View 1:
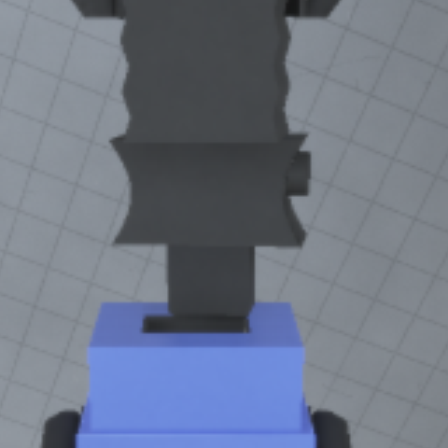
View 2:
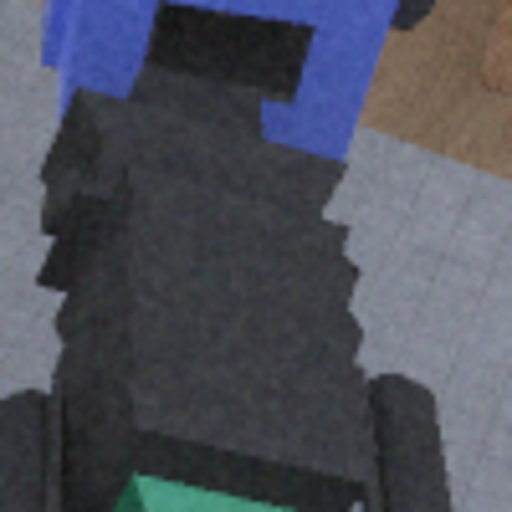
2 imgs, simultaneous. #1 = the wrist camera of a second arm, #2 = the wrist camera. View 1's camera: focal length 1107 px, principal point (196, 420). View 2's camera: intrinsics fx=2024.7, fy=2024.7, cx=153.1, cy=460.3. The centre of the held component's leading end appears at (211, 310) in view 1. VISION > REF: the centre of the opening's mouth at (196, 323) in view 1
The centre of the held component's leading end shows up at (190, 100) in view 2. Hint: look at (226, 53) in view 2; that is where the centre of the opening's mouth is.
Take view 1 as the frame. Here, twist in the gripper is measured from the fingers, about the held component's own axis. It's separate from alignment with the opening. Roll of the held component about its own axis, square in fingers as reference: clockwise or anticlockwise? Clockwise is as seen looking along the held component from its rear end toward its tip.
Clockwise

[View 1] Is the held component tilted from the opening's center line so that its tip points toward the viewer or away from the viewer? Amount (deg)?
2° toward

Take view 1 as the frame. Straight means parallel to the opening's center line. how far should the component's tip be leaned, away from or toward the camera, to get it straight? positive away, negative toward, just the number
+2°

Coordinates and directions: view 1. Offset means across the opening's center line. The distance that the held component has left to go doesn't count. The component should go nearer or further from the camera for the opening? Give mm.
Nearer, 4.8 mm.

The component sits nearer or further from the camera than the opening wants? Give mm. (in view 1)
Further, 4.8 mm.

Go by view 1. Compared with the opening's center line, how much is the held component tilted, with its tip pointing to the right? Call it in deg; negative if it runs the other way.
1

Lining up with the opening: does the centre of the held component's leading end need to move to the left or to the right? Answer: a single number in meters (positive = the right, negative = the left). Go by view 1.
-0.0020

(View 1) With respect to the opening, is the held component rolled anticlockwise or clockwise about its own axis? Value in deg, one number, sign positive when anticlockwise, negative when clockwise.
-9
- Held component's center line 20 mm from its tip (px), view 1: (210, 145)
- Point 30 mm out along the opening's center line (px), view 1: (196, 62)
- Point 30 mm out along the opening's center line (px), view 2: (243, 302)
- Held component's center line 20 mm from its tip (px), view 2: (198, 267)
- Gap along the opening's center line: 0.0003 m
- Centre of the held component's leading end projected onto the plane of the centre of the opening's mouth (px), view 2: (189, 97)
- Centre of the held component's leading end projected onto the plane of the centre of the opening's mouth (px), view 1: (211, 313)
